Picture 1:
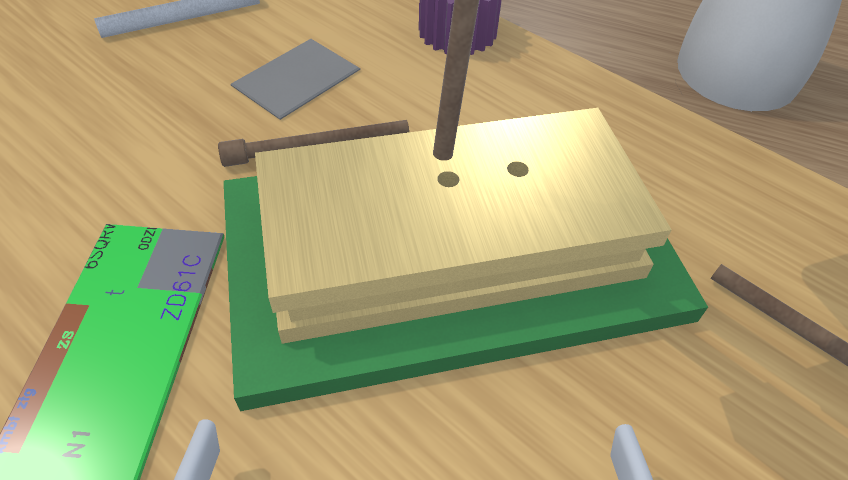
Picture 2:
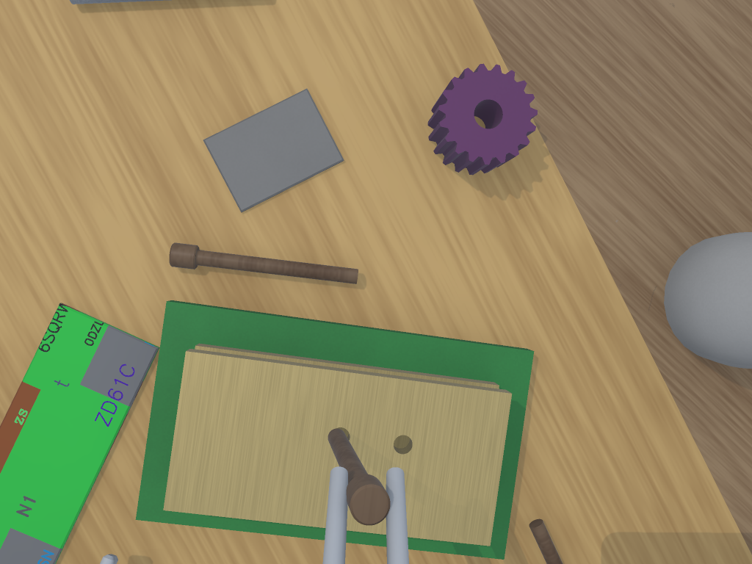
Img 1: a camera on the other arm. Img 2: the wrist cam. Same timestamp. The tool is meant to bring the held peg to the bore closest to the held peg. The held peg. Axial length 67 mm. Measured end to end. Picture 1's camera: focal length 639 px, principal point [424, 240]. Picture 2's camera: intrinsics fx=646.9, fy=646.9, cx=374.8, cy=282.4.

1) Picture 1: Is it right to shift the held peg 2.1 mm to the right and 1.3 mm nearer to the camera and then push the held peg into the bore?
Not yet. Swing the held peg's back end 4° to the left and 4° nearer to the camera, pivoting on its tip. Then make that move, and guide it straight in.
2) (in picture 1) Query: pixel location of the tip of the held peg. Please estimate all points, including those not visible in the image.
[442, 154]
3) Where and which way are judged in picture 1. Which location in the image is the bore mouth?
[448, 179]
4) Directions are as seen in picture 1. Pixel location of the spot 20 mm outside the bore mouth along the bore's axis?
[453, 125]
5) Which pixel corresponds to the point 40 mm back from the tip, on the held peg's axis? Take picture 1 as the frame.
[463, 20]
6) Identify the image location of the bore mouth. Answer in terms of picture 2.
[340, 437]
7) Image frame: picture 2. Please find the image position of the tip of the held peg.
[336, 437]
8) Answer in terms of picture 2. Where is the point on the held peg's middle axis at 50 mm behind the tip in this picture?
[359, 482]
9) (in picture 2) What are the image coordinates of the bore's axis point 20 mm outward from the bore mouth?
[342, 454]
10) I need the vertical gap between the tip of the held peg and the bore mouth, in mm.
8.4 mm
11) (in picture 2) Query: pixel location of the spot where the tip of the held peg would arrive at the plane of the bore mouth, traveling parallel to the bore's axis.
[336, 430]
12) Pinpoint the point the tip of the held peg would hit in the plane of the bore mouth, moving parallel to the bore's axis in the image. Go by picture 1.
[441, 175]
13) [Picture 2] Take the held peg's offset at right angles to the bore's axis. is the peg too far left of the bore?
yes
